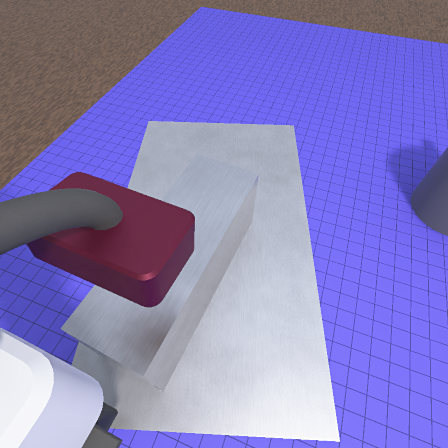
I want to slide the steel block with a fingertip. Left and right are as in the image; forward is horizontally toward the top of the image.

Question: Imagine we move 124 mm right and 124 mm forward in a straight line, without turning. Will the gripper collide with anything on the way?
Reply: Yes
